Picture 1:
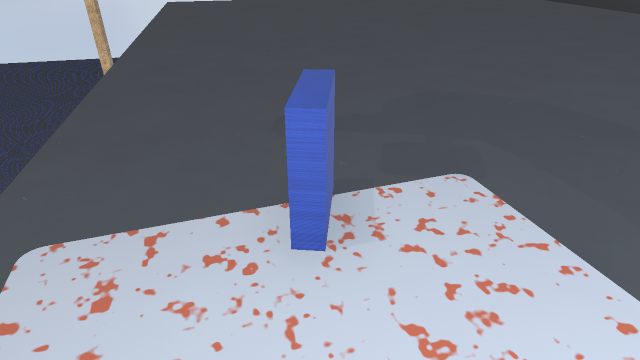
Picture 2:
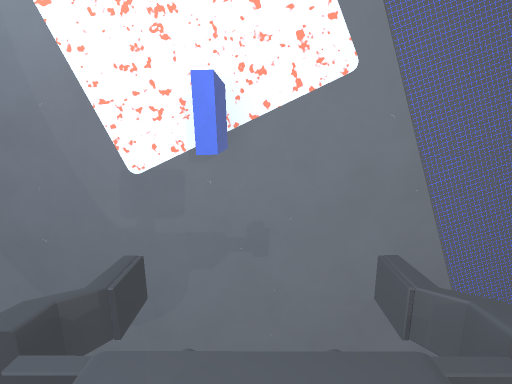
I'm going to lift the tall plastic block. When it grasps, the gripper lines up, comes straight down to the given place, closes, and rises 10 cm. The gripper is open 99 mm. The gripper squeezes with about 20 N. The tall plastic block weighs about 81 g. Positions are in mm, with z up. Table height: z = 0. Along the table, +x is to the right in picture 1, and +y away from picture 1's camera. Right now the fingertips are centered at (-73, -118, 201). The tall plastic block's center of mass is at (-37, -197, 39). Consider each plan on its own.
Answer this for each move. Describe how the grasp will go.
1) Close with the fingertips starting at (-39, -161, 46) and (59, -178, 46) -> A finger hits the tall plastic block on the way in.
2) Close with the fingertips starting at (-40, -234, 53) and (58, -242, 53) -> A finger hits the tall plastic block on the way in.
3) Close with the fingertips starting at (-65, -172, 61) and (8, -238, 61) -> It's held firmly, and lifts cleanly.
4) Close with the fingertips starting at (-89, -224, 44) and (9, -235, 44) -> It's held firmly, and lifts cleanly.
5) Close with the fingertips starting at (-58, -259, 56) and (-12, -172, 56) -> It slips out as the fingers close.
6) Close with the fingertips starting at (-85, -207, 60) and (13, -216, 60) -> It's held firmly, and lifts cleanly.
